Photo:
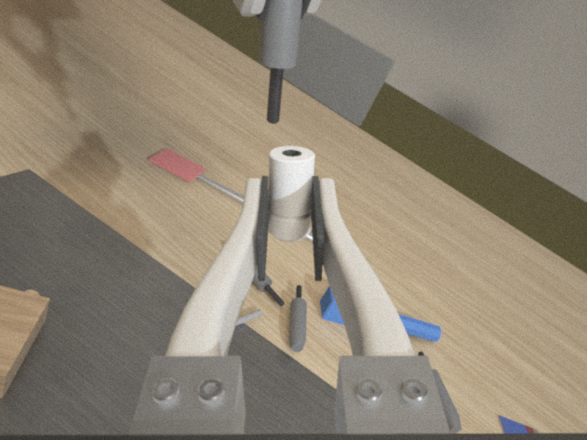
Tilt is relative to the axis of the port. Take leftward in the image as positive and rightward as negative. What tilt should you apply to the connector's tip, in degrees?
-4°
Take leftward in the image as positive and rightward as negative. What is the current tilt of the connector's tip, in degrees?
4°
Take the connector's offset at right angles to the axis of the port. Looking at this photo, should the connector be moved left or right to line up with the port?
It should be moved right.
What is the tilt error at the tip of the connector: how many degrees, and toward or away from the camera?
4° away from the camera
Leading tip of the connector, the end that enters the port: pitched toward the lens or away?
Away
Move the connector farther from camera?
No
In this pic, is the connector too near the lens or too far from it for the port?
Too far
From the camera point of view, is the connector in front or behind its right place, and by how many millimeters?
Behind, 2.4 mm
